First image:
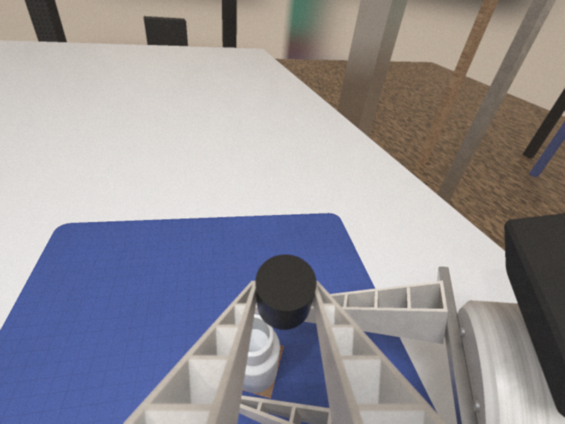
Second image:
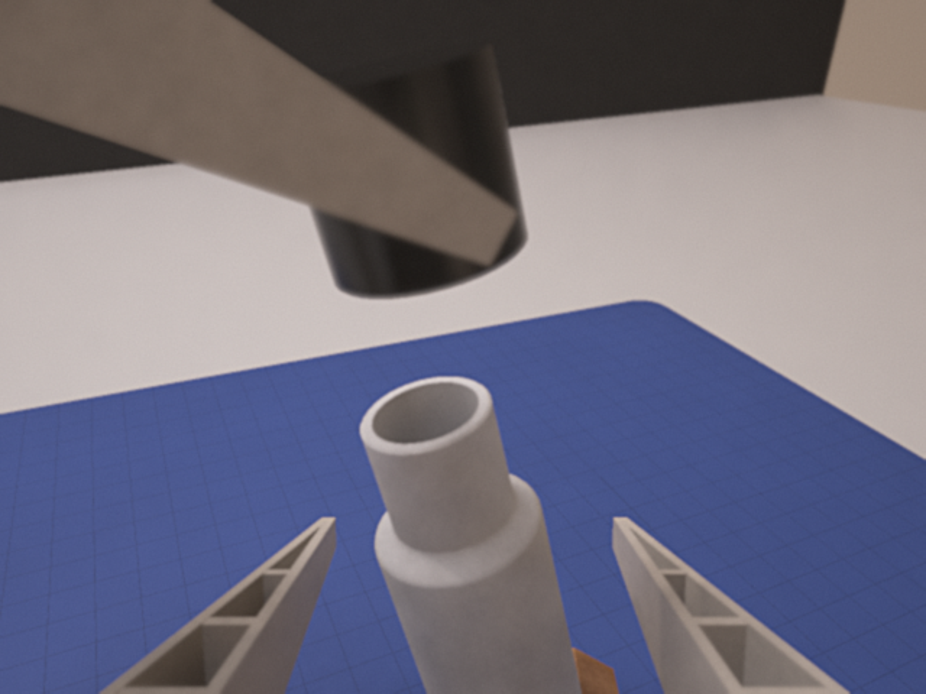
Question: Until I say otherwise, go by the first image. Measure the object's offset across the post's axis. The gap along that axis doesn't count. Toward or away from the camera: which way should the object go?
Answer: Toward the camera
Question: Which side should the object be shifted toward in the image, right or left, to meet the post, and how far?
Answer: Left, 14.5 mm
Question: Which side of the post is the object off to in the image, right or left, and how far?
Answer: Right, 14.5 mm
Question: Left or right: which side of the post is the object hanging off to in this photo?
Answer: right
